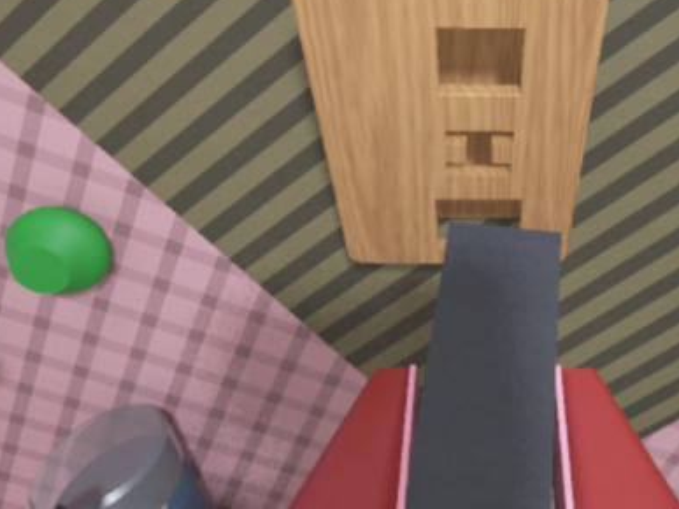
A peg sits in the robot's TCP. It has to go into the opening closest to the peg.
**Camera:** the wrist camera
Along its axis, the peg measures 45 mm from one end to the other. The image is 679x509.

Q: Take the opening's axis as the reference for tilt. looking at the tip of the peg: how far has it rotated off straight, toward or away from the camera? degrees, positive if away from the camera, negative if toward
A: -7°
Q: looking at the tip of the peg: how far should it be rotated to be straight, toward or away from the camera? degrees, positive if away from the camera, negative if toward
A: +7°
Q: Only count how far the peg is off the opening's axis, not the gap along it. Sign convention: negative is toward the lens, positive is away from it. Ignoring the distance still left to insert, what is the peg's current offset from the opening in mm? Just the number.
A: 6
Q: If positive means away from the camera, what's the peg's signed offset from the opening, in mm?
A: +6 mm
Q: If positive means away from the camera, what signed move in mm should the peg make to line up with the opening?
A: -6 mm
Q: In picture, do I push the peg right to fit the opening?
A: No
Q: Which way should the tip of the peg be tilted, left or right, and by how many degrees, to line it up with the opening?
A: Left, 6 degrees
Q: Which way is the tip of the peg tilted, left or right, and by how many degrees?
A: Right, 6 degrees
